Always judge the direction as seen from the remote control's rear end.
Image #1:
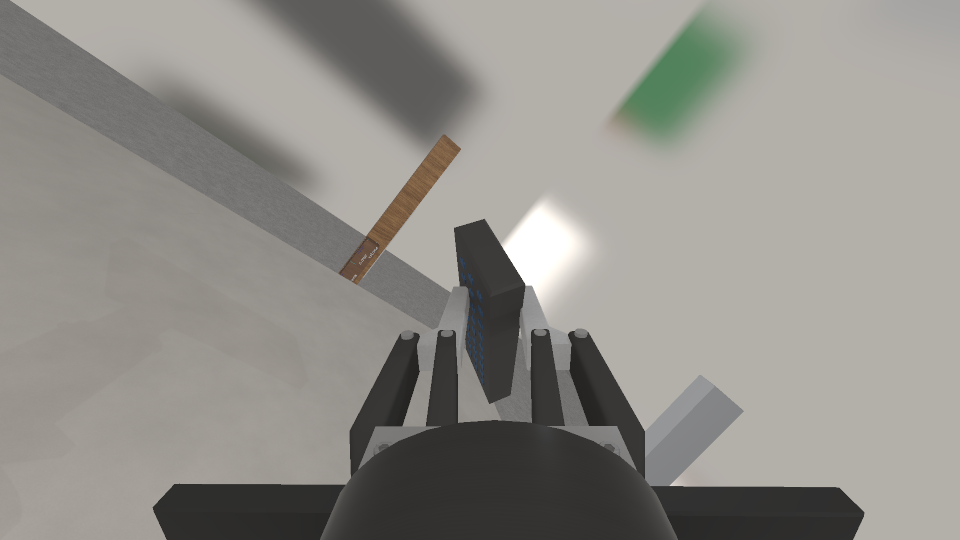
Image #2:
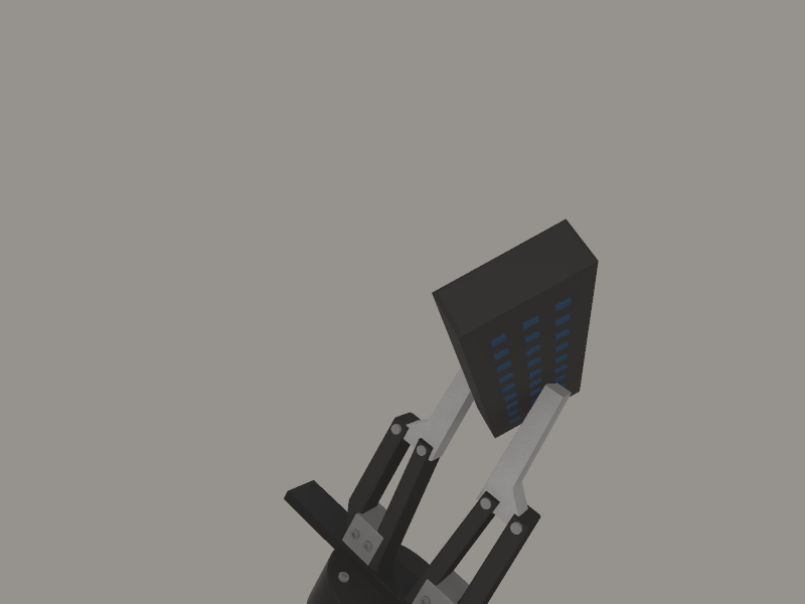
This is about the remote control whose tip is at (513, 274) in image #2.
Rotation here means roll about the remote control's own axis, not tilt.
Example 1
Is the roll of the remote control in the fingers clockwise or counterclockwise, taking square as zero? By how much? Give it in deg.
Counterclockwise, 23 degrees
